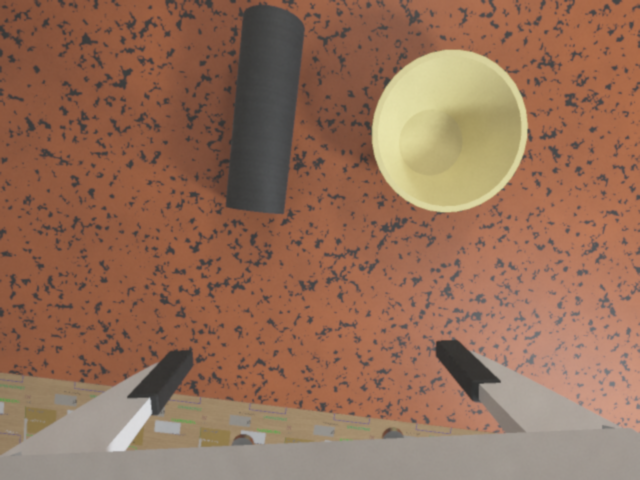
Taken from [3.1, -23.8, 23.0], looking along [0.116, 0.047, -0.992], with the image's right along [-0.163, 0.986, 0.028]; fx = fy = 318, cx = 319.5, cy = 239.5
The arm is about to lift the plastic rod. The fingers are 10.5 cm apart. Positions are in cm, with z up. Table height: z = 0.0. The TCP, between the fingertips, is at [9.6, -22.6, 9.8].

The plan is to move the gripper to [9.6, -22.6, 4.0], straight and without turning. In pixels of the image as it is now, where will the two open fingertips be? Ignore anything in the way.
[228, 311] and [398, 305]

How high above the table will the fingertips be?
4.0 cm

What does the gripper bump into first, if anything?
Nothing
